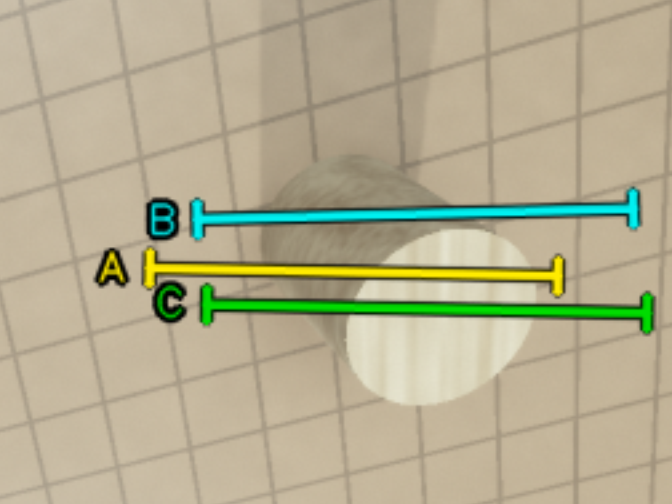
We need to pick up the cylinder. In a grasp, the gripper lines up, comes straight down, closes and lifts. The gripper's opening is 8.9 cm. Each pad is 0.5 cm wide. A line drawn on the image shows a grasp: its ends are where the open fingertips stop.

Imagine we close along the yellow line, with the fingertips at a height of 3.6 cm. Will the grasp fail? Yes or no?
No
